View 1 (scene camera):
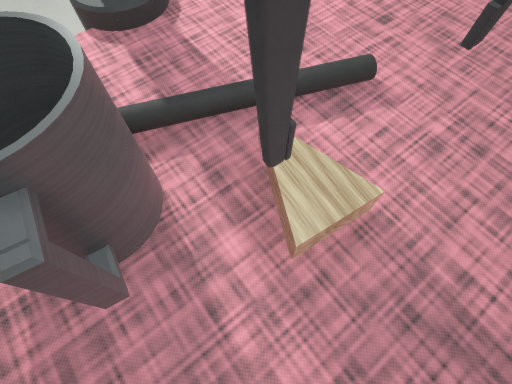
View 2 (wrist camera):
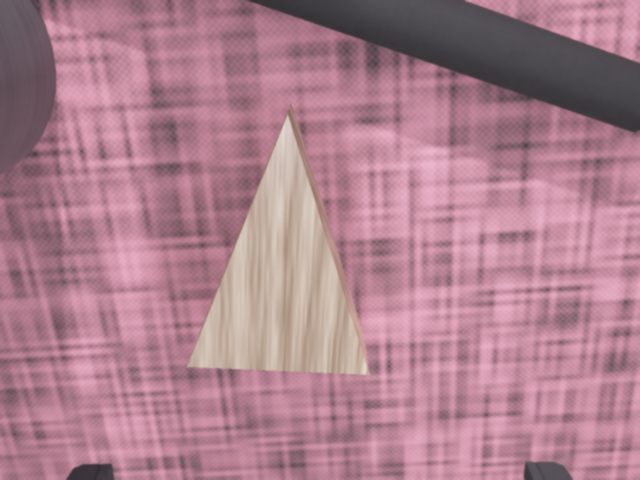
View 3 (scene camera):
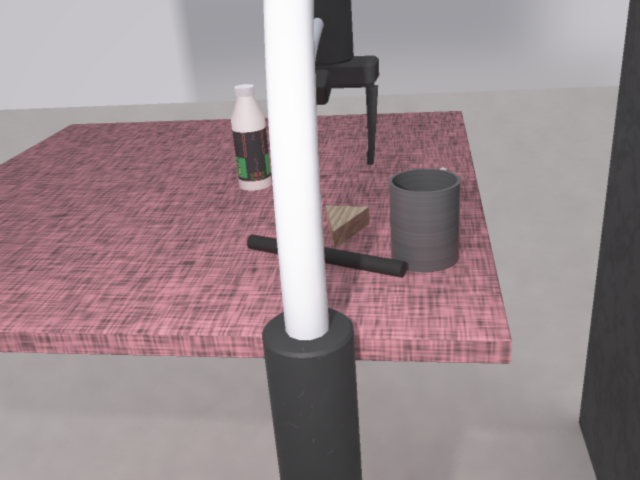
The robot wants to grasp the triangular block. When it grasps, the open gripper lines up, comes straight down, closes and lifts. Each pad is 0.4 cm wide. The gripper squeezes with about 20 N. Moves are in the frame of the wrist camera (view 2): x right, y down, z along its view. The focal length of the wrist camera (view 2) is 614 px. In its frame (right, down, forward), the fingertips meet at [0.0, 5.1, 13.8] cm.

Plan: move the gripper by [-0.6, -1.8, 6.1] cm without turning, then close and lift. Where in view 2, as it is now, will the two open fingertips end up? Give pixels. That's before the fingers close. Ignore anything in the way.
[160, 345] and [443, 343]

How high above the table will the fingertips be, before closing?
2.7 cm

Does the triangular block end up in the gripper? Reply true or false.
false

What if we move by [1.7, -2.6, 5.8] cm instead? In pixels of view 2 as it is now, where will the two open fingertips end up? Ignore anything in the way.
[229, 320] and [517, 319]
